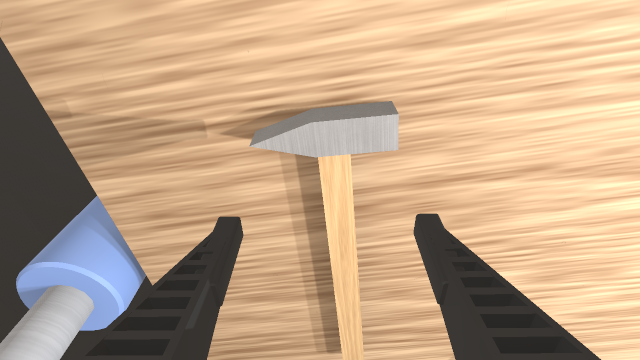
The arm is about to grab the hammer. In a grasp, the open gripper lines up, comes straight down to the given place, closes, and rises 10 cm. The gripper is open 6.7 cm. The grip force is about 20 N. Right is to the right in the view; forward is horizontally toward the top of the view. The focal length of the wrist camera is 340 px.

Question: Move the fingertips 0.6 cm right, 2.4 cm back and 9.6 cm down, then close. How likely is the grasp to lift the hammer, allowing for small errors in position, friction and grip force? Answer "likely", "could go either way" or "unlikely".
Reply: could go either way
